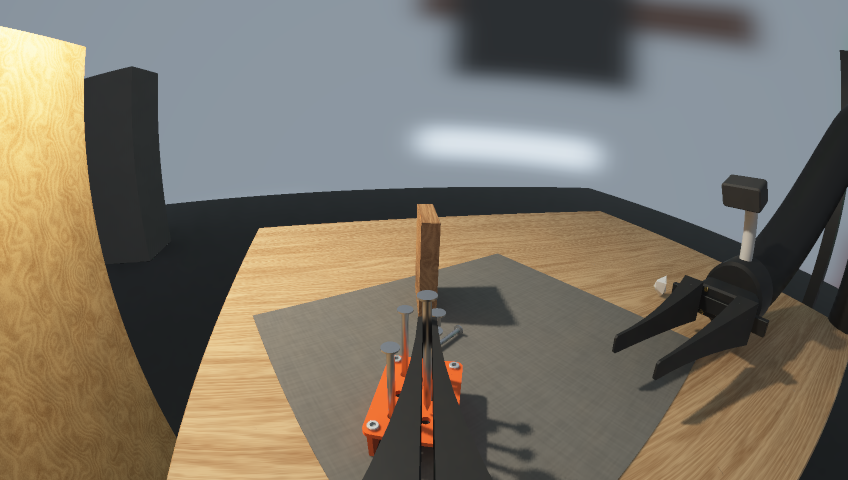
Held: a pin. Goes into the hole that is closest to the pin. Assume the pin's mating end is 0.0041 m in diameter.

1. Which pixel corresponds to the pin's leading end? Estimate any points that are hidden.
(427, 410)
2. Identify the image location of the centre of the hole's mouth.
(425, 420)
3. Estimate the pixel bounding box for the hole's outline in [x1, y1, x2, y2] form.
[420, 416, 430, 424]
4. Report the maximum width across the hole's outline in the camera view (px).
10 px
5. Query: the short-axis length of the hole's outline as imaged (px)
7 px
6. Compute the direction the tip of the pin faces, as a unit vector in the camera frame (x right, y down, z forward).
[0.00, 0.94, 0.35]
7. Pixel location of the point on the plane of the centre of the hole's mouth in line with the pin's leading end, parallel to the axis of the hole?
(427, 413)
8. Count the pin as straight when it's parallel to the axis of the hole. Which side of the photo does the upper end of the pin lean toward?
The left.
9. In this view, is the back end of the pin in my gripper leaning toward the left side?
Yes
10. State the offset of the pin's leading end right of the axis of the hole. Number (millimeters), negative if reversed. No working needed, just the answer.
1
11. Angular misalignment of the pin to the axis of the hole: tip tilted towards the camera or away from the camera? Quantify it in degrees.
Away, 1 deg
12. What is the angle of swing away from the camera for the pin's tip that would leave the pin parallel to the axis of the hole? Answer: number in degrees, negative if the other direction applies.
-1
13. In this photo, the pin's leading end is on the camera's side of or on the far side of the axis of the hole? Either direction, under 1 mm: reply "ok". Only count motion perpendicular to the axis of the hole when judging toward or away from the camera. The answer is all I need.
Far side
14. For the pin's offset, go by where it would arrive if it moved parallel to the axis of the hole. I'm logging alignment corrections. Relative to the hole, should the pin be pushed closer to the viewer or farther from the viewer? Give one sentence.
It should be pushed closer to the viewer.
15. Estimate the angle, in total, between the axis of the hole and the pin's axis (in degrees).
2 deg
